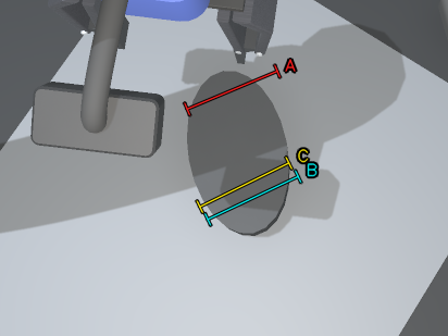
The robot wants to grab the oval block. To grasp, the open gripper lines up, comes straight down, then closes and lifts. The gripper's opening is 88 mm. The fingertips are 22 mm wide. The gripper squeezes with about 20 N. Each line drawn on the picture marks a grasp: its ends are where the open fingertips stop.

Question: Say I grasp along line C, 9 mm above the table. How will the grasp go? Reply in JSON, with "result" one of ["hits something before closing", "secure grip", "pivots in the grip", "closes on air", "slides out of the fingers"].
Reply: {"result": "hits something before closing"}
